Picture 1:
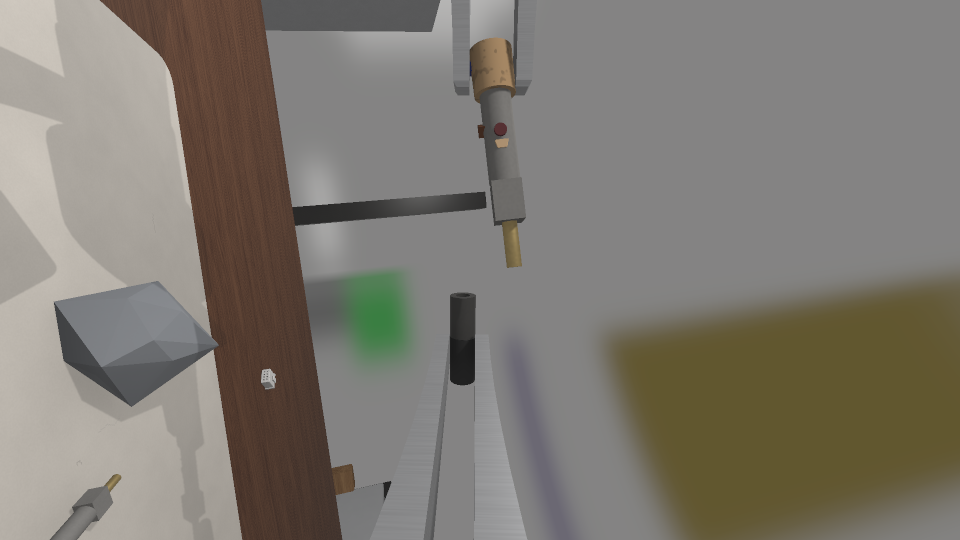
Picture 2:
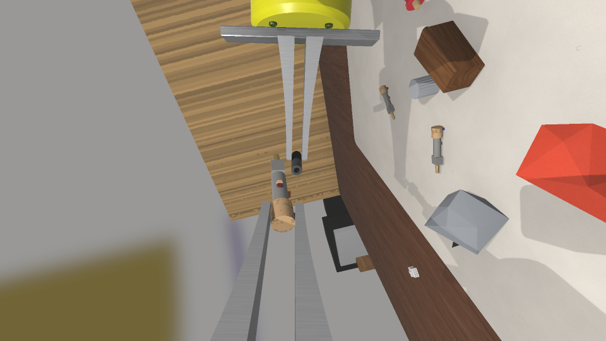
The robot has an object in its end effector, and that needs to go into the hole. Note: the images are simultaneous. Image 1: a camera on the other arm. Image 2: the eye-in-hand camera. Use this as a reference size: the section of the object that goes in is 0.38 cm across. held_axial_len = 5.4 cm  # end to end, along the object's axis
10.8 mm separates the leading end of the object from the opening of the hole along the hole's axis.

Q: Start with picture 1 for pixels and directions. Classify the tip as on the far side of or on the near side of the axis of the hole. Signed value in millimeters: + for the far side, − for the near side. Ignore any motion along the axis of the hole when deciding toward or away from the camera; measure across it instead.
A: -14.6
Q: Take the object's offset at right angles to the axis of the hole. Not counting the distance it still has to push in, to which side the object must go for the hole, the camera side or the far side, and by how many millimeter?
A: To the far side, 14.6 mm.
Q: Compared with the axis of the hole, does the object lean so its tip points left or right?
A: right
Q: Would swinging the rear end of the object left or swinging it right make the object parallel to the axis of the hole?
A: right
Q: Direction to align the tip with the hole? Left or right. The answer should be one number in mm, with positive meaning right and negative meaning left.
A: -13.6
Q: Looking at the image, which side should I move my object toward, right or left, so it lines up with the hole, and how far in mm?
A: Left, 13.6 mm
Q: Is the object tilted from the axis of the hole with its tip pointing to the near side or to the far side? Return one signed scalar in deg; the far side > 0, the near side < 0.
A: -10
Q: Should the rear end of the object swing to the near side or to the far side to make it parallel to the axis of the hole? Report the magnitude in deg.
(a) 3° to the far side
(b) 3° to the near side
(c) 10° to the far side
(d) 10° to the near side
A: d
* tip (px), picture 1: (514, 267)
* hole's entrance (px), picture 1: (462, 295)
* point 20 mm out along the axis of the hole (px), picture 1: (463, 226)
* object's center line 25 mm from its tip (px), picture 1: (503, 166)
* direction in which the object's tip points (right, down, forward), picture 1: [0.11, 0.99, -0.01]
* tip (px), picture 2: (276, 155)
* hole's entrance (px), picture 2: (296, 170)
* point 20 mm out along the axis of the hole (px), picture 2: (297, 185)
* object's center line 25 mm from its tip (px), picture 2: (278, 181)
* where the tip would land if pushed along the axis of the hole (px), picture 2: (277, 149)
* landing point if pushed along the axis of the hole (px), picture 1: (513, 309)
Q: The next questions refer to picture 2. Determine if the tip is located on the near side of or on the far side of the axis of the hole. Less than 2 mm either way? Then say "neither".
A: near side
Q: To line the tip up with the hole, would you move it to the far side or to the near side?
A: far side
